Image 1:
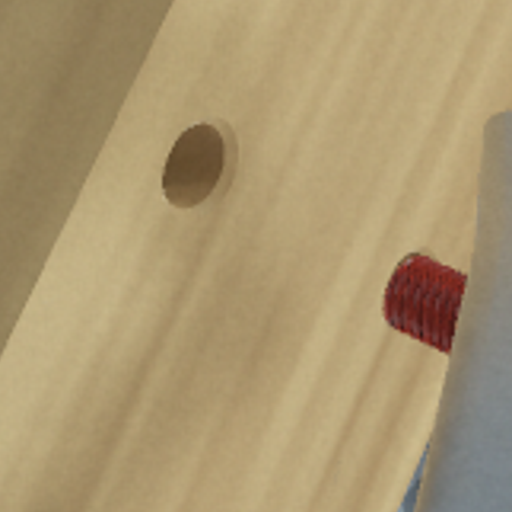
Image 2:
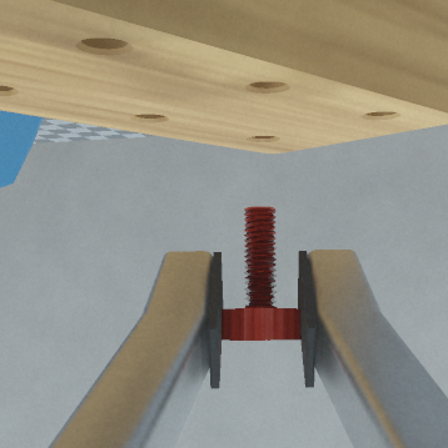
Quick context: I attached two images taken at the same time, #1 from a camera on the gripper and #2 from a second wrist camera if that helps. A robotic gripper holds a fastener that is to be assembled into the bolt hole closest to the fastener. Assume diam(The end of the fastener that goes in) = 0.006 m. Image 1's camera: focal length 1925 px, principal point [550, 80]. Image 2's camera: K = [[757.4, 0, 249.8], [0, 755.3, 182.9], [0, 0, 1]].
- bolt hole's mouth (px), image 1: [201, 169]
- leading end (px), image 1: [407, 291]
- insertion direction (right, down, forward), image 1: [-0.82, -0.26, 0.51]
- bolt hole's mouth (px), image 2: [267, 87]
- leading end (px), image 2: [259, 208]
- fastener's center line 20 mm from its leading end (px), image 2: [260, 320]
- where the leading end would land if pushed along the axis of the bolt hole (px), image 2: [258, 84]
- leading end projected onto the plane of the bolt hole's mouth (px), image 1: [181, 201]

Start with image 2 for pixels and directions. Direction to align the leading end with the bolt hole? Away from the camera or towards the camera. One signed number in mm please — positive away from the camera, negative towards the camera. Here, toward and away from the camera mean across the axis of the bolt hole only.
2.5

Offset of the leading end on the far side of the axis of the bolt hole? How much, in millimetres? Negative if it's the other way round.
-2.5

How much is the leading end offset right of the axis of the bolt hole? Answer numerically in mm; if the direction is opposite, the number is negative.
-1.7

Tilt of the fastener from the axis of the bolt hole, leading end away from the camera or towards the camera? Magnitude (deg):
away, 3 deg

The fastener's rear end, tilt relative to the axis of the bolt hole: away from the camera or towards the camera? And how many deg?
towards, 3 deg

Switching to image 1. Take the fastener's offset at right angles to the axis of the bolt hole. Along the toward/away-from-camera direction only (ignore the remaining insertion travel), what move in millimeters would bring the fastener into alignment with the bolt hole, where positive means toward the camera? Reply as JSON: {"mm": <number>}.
{"mm": -0.8}

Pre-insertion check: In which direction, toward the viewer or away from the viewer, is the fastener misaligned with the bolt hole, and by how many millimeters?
Toward the viewer, 0.8 mm
